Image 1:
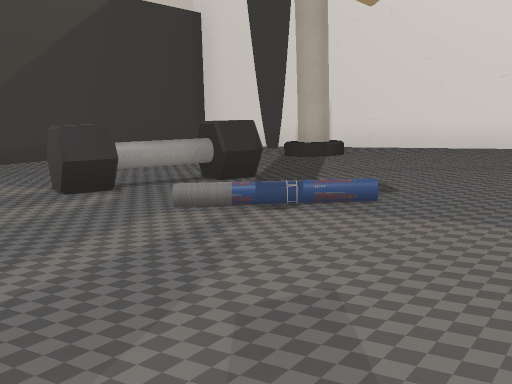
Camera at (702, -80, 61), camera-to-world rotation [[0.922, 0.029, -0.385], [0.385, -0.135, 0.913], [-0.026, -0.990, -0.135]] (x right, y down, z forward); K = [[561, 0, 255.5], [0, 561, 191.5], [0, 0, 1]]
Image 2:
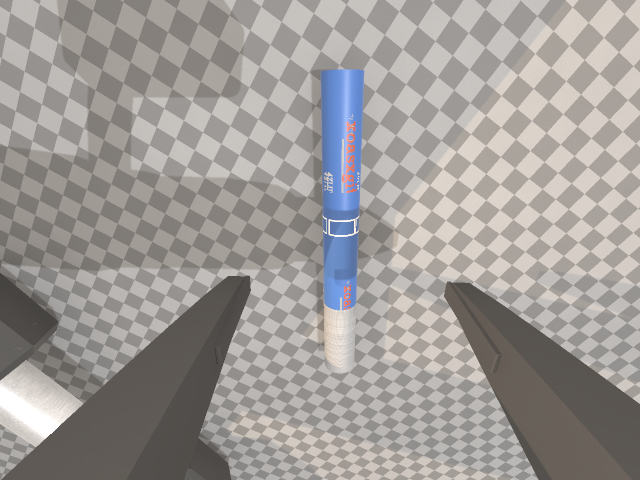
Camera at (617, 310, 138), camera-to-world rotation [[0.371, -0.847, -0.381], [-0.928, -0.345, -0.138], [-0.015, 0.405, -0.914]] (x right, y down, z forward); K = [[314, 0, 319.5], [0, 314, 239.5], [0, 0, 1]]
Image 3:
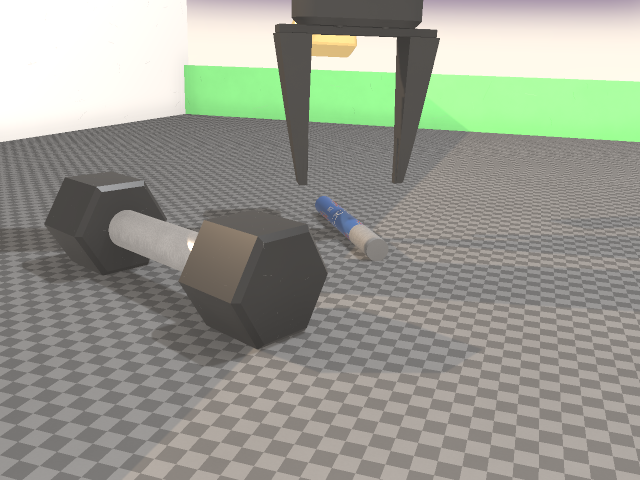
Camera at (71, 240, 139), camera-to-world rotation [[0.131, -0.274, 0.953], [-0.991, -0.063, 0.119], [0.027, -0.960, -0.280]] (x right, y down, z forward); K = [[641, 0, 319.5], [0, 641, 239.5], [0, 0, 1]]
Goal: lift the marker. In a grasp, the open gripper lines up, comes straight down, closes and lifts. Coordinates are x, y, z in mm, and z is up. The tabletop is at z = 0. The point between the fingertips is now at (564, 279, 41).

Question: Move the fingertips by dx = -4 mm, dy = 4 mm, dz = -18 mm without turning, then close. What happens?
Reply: The fingers miss it, and close on air.
